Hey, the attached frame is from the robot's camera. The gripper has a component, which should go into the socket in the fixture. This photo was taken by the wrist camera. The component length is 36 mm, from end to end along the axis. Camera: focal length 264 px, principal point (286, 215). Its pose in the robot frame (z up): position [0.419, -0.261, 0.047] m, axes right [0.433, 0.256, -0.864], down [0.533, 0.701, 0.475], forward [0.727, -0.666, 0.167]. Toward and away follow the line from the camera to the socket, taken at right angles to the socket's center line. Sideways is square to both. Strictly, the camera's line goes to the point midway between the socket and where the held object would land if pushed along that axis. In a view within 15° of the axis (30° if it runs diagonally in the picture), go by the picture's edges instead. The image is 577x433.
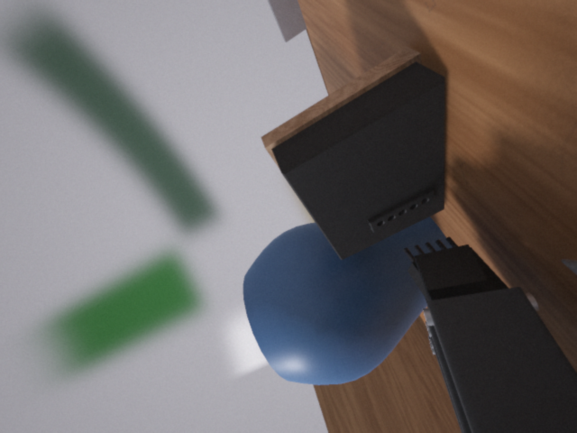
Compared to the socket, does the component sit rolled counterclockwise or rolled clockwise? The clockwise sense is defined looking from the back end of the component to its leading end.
clockwise
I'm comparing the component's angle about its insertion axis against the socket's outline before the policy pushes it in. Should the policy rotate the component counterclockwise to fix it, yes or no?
Yes.
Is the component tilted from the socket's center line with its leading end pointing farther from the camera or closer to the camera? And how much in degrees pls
0 deg
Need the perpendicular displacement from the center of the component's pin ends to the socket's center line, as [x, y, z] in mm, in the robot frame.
[-9.7, 0.0, 2.3]
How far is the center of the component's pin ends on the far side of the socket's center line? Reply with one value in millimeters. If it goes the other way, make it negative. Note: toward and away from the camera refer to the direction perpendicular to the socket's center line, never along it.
9.9
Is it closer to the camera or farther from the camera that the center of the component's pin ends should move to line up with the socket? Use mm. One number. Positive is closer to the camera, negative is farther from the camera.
9.9
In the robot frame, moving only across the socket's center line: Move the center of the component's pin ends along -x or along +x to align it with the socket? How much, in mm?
9.7 mm -x
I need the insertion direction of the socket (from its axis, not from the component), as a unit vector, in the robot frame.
[0.00, -1.00, 0.00]
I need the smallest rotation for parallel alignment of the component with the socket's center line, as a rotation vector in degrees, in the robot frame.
[0, 0, 0]
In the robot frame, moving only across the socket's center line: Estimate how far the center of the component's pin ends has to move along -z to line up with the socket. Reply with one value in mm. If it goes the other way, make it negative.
-2.3
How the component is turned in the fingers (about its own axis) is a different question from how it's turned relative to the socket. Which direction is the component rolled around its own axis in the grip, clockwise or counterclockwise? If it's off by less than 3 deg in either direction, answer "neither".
clockwise
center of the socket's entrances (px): (402, 212)
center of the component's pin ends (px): (426, 243)
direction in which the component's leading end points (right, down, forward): [-0.26, -0.70, 0.67]
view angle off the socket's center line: 59 deg
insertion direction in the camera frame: [-0.26, -0.70, 0.67]
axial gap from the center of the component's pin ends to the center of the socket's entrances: 12.8 mm
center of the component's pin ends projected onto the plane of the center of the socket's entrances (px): (409, 221)
